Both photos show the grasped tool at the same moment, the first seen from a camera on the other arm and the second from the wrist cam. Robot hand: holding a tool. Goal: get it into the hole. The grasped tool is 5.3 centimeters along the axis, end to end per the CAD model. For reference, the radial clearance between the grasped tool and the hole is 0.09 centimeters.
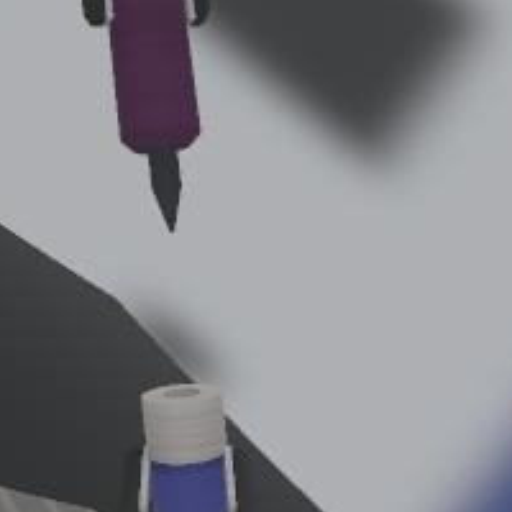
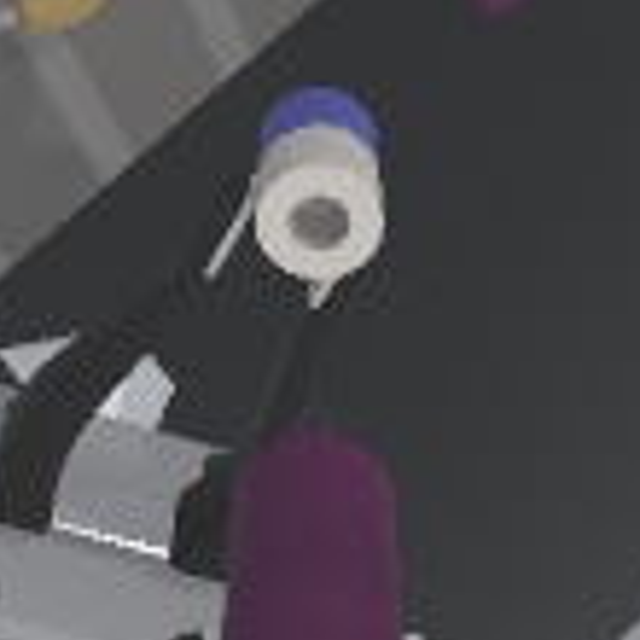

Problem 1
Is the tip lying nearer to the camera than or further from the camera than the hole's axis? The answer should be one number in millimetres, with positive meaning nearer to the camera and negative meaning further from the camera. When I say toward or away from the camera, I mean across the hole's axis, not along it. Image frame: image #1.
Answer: 4.7
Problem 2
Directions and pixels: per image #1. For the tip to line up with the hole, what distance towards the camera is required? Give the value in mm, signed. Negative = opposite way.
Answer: -4.7
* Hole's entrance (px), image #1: (181, 393)
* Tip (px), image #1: (172, 232)
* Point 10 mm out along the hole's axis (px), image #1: (176, 336)
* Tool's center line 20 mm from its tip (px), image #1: (157, 112)
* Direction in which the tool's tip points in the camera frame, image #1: [0.12, 0.98, -0.16]
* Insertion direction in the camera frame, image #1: [0.09, 0.99, -0.12]
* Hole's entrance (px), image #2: (319, 223)
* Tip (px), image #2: (314, 402)
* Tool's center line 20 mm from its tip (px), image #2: (312, 525)
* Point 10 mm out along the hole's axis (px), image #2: (319, 267)
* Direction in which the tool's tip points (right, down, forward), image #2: [-0.01, -0.25, 0.97]
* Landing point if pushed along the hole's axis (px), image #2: (313, 262)
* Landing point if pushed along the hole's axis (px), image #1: (188, 398)
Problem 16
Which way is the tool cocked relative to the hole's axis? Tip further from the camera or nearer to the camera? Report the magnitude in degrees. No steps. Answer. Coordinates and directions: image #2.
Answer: 3 deg further
